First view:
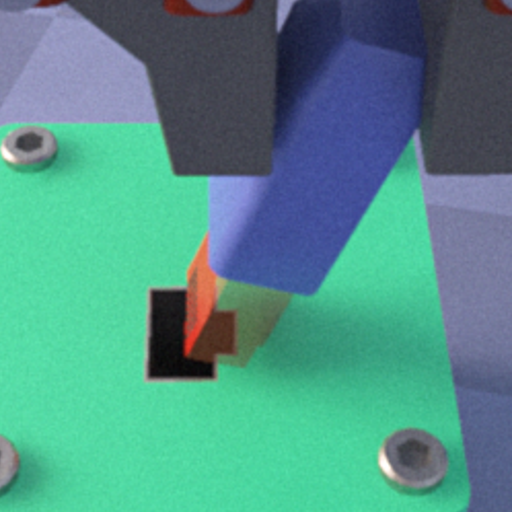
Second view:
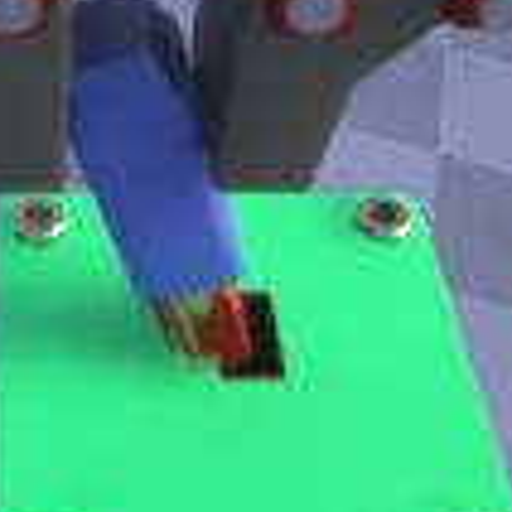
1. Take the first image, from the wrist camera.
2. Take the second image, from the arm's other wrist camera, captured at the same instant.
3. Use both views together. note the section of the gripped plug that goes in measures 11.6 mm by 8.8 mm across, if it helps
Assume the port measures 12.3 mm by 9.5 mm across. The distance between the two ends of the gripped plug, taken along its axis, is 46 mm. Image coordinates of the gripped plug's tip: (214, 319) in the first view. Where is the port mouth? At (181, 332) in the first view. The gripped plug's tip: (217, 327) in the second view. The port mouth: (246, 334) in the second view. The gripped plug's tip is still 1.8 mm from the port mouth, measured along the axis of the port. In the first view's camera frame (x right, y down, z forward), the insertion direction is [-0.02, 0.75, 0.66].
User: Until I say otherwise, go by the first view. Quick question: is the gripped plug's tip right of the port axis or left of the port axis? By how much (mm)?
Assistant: 3.7 mm right
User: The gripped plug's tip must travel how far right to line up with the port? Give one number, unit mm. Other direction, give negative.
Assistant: -3.7
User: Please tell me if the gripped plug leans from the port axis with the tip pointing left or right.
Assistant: Left
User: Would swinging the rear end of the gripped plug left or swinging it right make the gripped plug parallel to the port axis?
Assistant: Left
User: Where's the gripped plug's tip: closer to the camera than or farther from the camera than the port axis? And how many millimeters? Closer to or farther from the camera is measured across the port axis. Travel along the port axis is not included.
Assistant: 0.2 mm farther
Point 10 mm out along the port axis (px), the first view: (179, 274)
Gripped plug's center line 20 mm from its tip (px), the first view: (278, 203)
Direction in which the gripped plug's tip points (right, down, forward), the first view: [-0.34, 0.71, 0.62]
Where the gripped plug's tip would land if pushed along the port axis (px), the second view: (215, 337)
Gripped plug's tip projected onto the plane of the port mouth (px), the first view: (214, 330)
